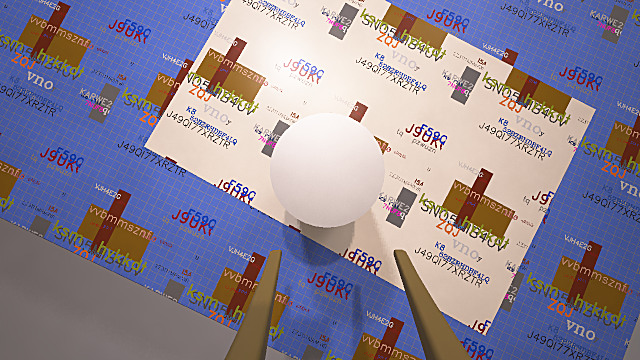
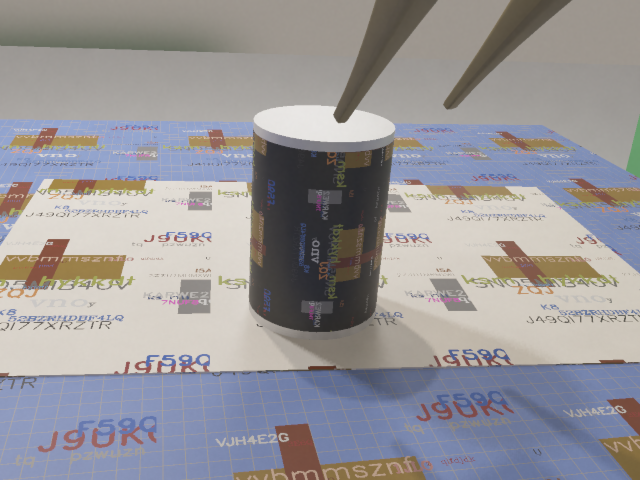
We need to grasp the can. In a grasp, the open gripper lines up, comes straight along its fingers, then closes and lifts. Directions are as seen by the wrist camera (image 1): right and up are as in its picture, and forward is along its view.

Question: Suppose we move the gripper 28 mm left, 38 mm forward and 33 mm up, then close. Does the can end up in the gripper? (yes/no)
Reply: no

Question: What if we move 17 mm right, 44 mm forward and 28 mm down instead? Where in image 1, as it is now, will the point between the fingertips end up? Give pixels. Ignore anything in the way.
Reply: (355, 271)

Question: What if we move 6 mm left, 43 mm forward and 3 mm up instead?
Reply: (325, 230)

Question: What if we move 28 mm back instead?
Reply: (342, 271)

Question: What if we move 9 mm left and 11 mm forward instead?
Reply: (322, 246)
